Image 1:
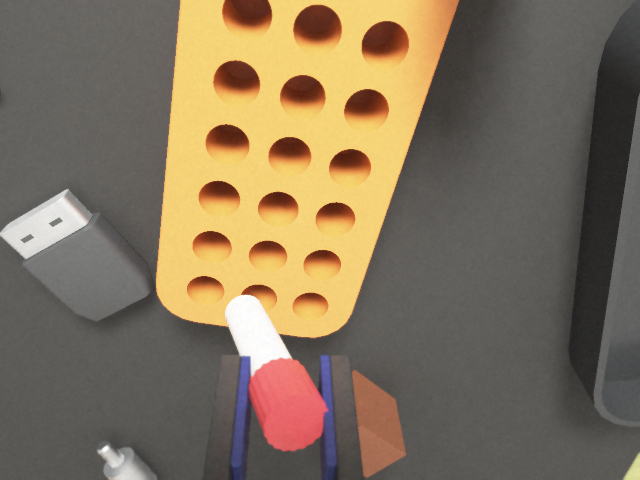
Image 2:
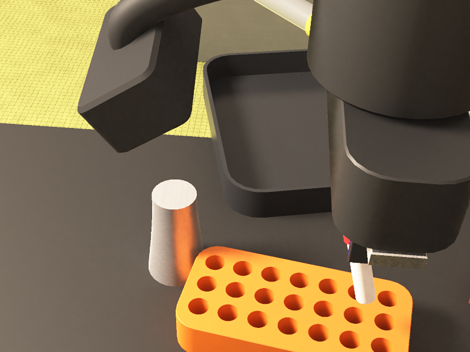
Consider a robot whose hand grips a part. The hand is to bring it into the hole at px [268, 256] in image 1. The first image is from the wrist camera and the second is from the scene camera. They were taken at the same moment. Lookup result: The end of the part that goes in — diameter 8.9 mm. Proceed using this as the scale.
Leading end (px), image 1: (243, 310)
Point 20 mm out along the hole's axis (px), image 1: (264, 307)
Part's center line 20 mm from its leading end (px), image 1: (263, 354)
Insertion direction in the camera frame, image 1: [-0.04, -0.56, 0.83]
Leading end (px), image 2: (366, 299)
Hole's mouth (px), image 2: (354, 315)
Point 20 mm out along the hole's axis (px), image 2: (360, 287)
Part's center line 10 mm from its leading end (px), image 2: (363, 280)
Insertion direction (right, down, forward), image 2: [-0.03, 0.75, 0.66]
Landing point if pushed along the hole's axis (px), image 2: (360, 324)
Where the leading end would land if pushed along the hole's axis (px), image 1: (248, 264)
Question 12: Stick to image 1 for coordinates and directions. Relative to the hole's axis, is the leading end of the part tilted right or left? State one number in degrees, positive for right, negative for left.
-15
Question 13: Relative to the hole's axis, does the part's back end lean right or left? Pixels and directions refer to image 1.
Right
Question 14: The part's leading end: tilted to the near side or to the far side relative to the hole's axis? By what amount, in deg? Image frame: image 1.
Far side, 16°
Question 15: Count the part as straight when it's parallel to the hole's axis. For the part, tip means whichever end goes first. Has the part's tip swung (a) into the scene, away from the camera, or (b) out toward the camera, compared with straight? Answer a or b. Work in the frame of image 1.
a
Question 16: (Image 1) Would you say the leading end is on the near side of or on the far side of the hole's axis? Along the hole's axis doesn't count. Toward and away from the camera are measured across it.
Far side
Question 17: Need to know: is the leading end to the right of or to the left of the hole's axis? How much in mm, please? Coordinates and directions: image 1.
Left, 5 mm
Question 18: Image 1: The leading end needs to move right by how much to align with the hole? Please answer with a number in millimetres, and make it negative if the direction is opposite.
5
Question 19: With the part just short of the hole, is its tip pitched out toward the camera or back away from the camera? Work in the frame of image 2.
Out toward the camera
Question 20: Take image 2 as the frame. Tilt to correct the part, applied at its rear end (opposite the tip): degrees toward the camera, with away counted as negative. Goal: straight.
13°
